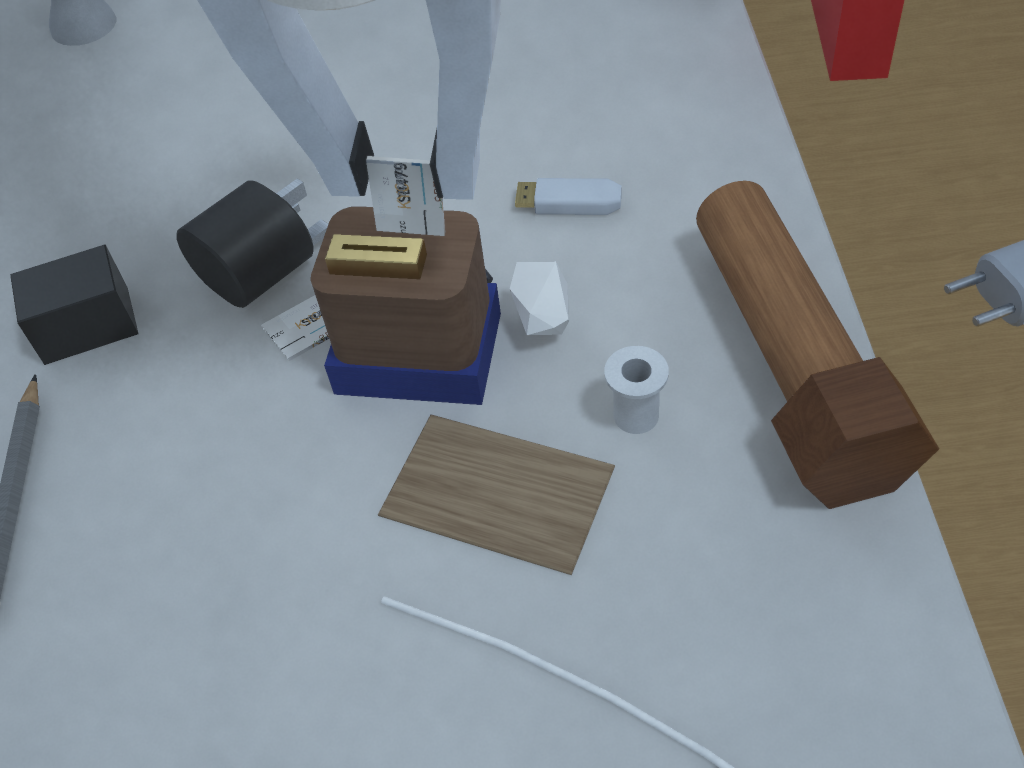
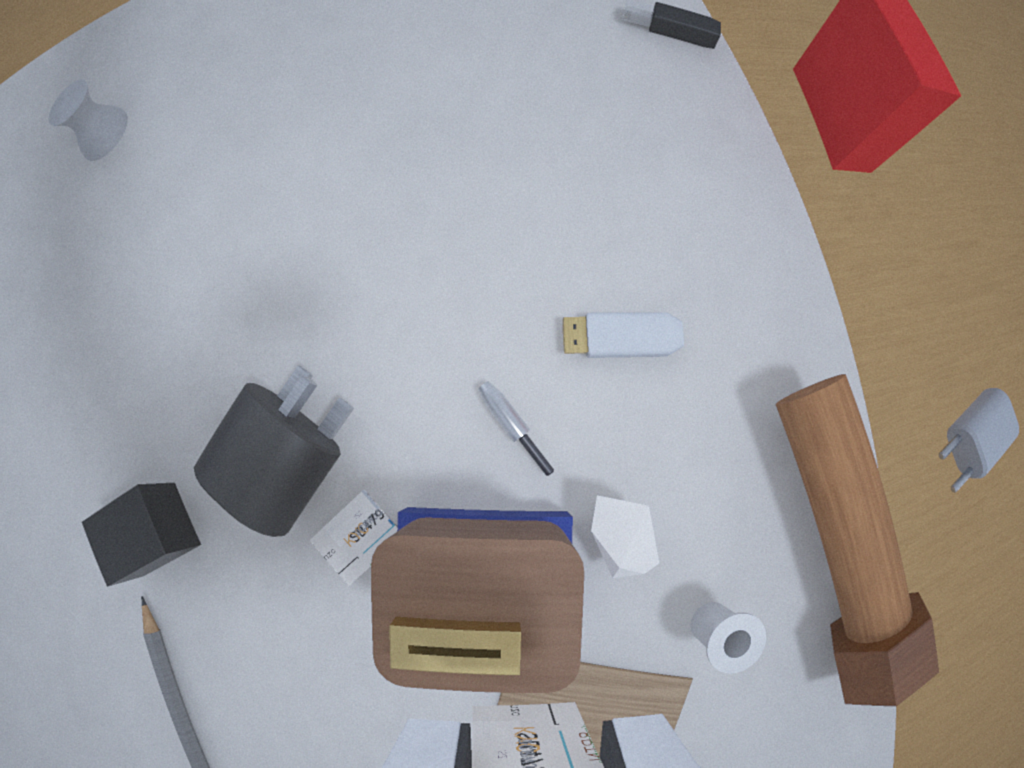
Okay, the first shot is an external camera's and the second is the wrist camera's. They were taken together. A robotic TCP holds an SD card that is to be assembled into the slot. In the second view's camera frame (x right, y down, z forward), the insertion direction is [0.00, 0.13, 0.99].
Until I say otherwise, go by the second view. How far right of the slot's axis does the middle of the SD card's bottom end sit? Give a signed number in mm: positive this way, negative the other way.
18.6
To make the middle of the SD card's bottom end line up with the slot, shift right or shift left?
Left
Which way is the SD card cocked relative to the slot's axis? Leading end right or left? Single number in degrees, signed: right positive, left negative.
-3
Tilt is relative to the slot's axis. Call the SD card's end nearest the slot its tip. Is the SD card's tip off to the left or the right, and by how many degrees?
The left, 3°
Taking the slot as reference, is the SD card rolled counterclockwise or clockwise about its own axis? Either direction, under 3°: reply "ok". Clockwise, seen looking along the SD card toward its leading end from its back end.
ok
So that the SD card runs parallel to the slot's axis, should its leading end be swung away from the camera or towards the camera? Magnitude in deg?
Towards, 2°
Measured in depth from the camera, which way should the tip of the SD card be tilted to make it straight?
Toward the camera
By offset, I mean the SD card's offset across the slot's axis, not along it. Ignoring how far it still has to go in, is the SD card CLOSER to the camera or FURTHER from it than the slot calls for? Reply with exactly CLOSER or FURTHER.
FURTHER
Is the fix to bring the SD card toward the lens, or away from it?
Toward the lens, 6.1 mm.
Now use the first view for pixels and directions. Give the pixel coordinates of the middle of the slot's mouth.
(374, 248)
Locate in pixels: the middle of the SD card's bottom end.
(411, 231)
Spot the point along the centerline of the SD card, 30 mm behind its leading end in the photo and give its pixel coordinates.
(403, 164)
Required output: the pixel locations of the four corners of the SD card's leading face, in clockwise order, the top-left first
(377, 227), (445, 232), (444, 236), (376, 231)
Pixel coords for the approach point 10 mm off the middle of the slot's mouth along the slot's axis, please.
(369, 228)
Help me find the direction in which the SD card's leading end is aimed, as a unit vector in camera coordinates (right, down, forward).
[0.01, 0.63, 0.78]
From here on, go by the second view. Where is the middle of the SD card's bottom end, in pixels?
(524, 708)
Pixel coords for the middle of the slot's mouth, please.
(454, 652)
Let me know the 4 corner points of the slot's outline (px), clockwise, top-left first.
(408, 644), (501, 649), (500, 658), (408, 653)
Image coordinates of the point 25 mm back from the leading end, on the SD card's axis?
(535, 761)
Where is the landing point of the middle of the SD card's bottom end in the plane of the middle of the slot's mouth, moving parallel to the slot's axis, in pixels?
(522, 679)
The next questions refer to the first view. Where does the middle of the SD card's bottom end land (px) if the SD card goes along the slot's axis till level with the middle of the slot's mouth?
(418, 265)
